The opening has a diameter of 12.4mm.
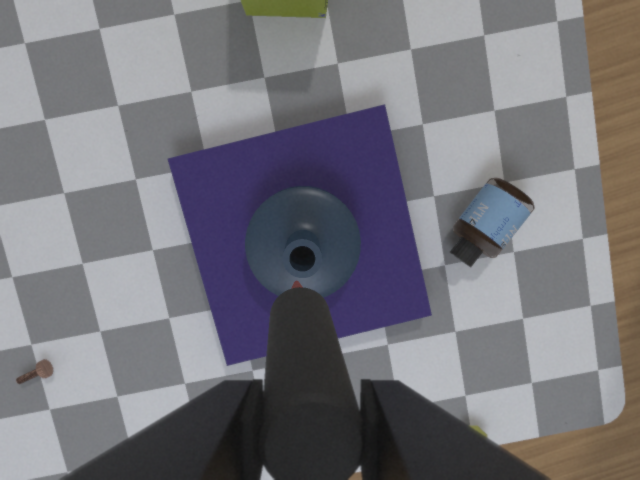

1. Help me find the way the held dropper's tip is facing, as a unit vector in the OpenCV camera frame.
[-0.07, -0.16, 0.98]
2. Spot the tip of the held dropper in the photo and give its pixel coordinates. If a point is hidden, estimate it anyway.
(296, 283)
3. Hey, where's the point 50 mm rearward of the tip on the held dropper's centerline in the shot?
(301, 332)
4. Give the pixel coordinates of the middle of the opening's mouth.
(302, 258)
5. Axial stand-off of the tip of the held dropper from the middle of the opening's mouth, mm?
Can't tell exactly when looking along the axis: about 48 to 72 mm. A side view would settle it.
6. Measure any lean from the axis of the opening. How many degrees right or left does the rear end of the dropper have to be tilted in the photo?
3° left.
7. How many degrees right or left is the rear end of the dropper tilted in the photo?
3° right.
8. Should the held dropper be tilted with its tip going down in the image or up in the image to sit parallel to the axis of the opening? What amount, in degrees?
Down, 1 deg
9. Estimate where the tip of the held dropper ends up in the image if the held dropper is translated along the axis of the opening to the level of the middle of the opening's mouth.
(299, 256)
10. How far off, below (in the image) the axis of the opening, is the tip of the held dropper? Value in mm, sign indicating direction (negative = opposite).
-1.3
